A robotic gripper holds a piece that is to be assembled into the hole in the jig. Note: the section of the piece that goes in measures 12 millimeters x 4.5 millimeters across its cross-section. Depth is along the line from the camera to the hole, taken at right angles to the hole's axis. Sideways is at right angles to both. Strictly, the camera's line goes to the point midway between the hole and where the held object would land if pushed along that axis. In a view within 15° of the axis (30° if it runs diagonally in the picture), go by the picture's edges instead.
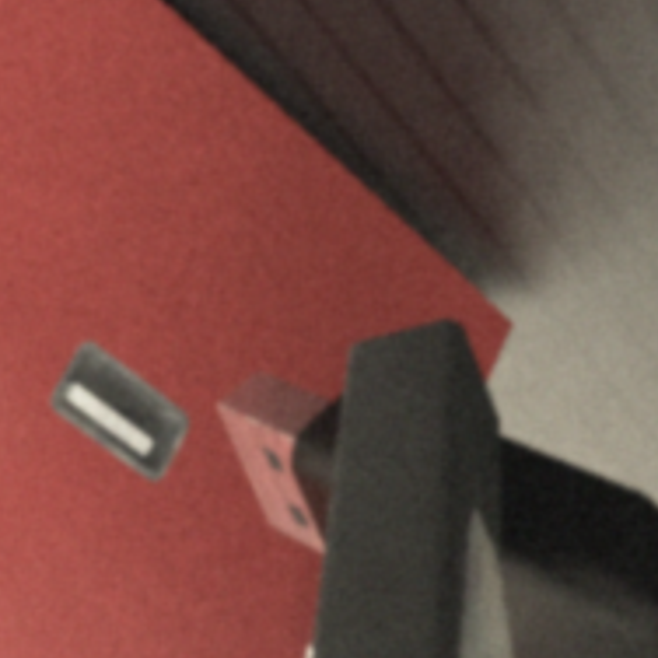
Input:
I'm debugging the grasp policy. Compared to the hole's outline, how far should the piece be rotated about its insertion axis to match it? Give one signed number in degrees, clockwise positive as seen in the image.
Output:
-23°

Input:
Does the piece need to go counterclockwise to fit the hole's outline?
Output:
Yes

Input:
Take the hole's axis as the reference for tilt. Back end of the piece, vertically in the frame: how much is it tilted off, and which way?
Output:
9°, down
